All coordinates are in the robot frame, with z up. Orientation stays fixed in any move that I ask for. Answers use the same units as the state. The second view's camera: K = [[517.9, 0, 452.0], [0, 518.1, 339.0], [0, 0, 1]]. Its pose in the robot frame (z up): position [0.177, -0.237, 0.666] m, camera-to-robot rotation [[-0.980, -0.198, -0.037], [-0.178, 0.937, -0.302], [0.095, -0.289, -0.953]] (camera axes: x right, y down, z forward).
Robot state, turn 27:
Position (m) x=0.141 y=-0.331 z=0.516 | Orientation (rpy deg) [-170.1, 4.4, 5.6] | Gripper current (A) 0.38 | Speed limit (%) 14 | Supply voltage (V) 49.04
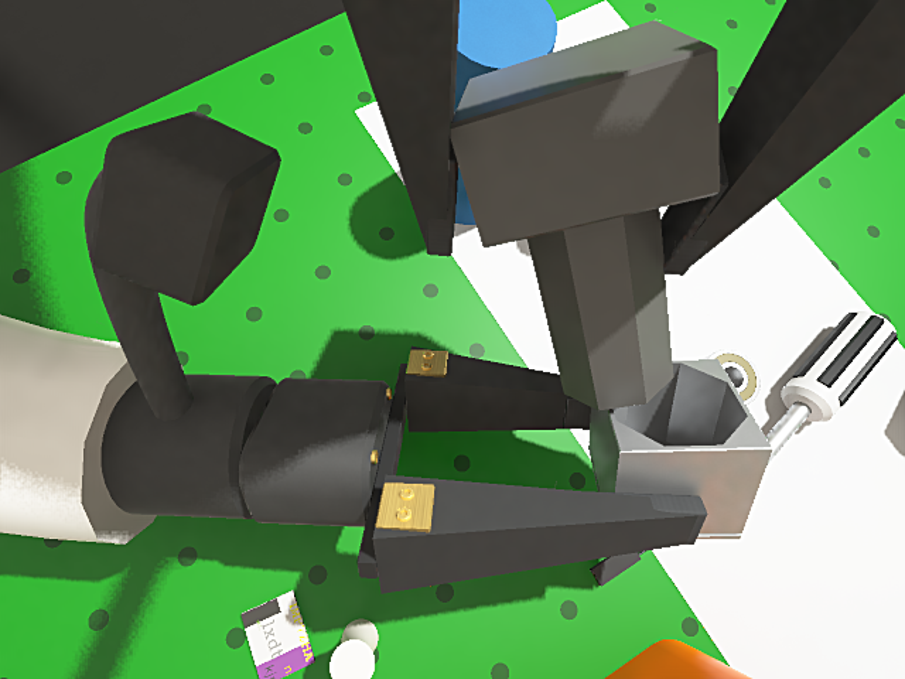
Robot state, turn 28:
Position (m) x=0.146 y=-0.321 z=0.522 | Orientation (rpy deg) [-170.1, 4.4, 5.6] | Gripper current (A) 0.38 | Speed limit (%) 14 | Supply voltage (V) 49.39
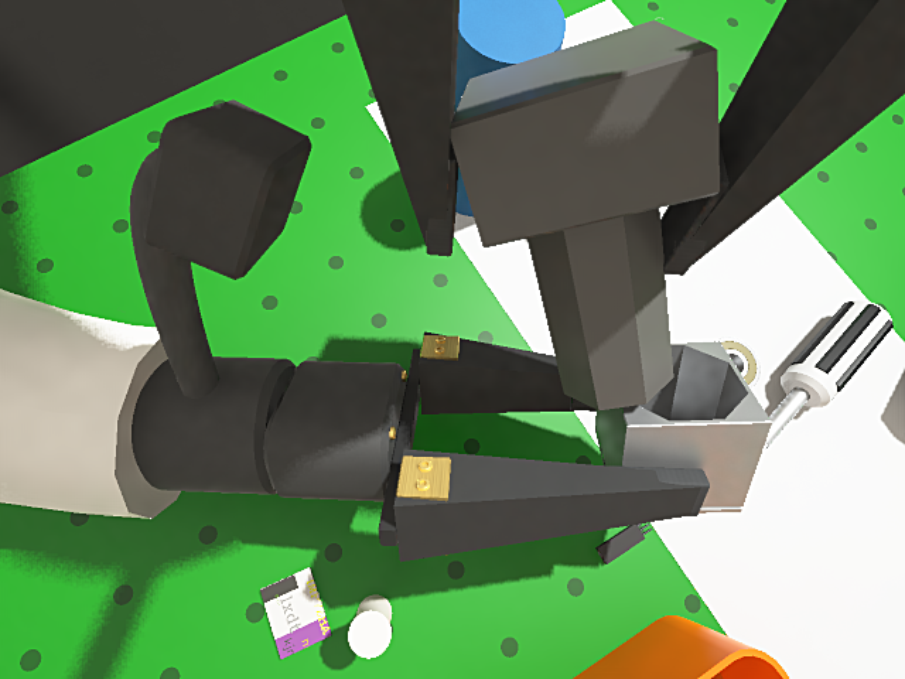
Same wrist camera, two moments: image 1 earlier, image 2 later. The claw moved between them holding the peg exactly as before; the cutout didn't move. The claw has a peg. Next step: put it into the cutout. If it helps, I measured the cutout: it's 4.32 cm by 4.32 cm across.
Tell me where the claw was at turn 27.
x=0.141 y=-0.331 z=0.516
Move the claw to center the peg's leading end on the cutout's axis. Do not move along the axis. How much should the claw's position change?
x=-0.022 y=-0.004 z=0.005
